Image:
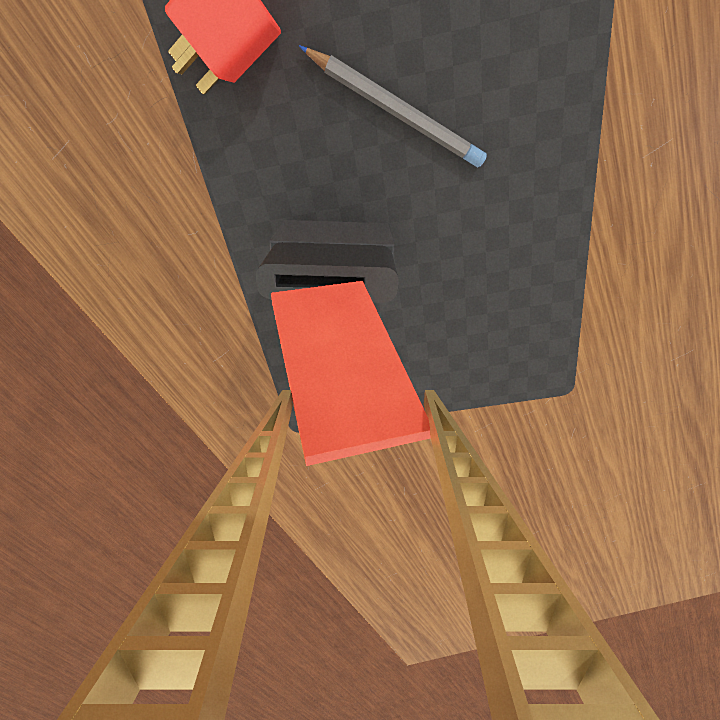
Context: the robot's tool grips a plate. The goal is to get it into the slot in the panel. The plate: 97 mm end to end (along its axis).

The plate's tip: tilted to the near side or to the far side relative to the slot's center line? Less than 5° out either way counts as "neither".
Near side

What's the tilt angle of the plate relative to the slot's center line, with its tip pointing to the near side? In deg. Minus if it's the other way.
+11.2

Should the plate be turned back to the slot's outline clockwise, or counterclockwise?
clockwise

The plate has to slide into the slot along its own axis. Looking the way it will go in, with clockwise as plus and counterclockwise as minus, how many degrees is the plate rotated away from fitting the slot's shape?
-1.8°

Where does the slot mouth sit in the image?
(319, 282)

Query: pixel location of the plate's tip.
(317, 291)

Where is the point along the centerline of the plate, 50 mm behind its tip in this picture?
(340, 357)

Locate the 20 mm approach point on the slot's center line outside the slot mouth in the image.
(316, 295)

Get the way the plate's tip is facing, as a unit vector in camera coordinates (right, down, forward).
[-0.27, -0.70, 0.67]

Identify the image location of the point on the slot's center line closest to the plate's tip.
(317, 291)

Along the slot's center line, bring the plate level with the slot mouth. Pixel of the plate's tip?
(319, 282)
